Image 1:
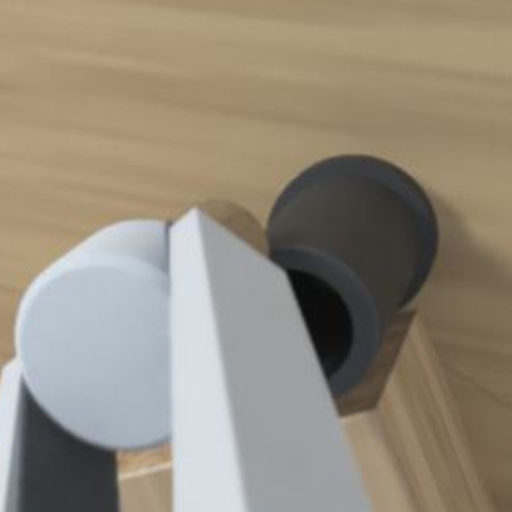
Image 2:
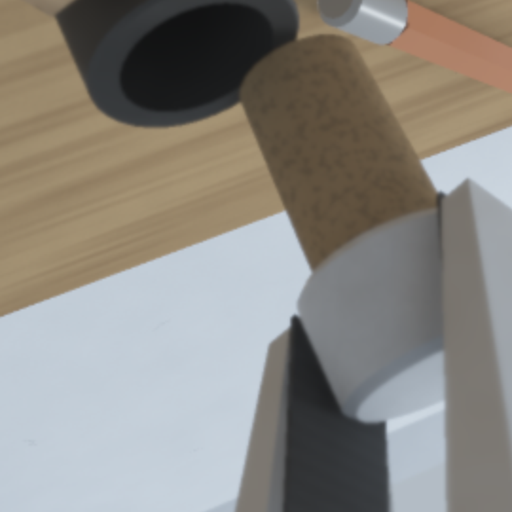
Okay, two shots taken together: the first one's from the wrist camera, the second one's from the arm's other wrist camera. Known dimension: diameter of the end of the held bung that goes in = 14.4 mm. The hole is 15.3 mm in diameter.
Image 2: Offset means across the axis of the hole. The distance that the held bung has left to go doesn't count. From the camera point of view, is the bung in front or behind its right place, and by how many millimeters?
Behind, 10.2 mm

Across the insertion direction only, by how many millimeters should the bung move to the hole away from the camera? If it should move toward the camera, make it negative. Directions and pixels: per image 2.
-10.2 mm

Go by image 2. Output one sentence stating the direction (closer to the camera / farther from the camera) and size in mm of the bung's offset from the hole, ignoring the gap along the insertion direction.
The bung is 10.2 mm farther from the camera.

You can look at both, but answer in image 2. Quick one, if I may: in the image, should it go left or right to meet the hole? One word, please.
left

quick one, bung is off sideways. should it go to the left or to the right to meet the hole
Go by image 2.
to the left
